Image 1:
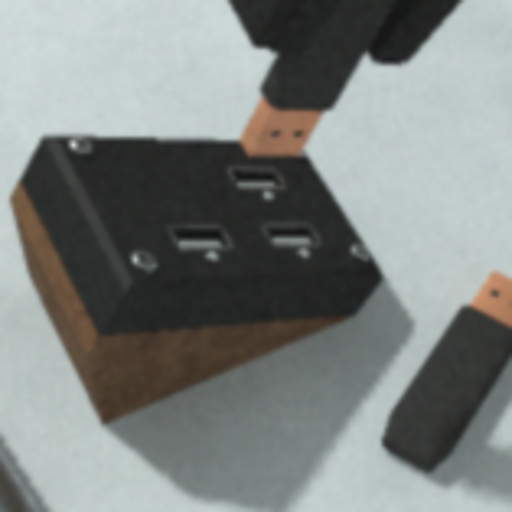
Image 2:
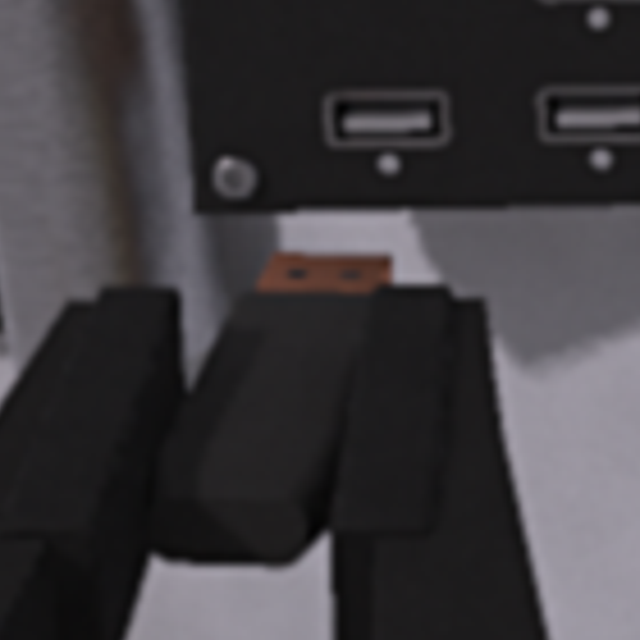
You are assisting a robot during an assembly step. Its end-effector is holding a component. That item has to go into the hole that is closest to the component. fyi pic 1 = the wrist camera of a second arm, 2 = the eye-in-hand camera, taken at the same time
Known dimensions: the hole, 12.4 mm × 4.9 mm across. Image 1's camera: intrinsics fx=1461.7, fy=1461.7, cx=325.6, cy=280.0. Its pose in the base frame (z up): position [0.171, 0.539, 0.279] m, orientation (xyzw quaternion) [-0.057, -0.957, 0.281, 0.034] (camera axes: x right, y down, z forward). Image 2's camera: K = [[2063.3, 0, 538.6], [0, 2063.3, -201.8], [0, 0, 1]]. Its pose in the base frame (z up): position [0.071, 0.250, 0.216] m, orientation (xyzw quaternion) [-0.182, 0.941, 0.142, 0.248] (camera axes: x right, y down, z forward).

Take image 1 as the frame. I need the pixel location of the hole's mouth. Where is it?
x=200, y=237

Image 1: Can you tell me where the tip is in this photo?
x=269, y=147

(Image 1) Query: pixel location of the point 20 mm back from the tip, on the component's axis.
x=314, y=65

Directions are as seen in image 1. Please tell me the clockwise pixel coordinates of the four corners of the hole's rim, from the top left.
x=170, y=229, x=219, y=228, x=230, y=245, x=180, y=247

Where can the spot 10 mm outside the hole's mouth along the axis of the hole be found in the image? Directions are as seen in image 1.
x=222, y=203

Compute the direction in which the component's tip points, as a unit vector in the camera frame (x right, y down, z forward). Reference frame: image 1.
[-0.43, 0.67, 0.60]

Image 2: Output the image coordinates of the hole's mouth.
x=387, y=118

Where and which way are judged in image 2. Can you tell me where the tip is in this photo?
x=333, y=273

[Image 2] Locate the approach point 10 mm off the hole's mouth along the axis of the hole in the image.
x=380, y=150

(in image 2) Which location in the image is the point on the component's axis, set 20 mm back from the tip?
x=297, y=360

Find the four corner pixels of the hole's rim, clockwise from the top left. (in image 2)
x=331, y=99, x=441, y=96, x=442, y=138, x=333, y=140

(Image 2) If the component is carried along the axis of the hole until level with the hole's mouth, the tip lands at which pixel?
x=361, y=161

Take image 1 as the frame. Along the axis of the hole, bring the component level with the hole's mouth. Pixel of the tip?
x=198, y=256

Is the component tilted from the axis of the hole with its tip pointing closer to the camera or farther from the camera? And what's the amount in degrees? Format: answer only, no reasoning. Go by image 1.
1° farther

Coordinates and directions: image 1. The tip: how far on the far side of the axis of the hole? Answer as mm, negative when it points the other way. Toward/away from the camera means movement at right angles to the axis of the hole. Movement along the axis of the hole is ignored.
-5.7

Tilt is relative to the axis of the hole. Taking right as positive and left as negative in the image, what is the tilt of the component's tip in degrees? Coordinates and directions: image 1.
3°

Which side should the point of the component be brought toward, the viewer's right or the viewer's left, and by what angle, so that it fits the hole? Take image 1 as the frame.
The viewer's left, 3°
